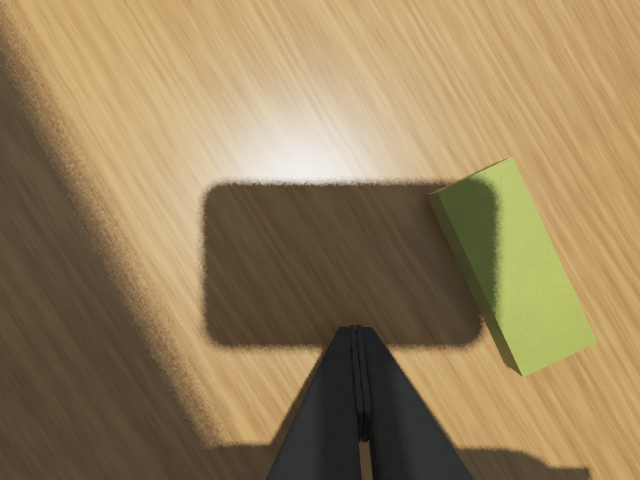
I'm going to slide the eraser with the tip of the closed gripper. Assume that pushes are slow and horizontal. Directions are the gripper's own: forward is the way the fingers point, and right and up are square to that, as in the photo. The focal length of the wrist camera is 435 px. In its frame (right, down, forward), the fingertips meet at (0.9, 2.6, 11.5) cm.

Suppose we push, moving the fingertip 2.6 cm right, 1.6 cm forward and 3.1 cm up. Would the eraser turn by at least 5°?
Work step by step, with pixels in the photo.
The push goes from (354, 338) to (457, 207).
In the photo, it goes mostly up.
The center of mass is at (508, 265).
The push's line passes left of the center of mass.
Pushing up, left of the center of mass, turns it clockwise.
Answer: Yes
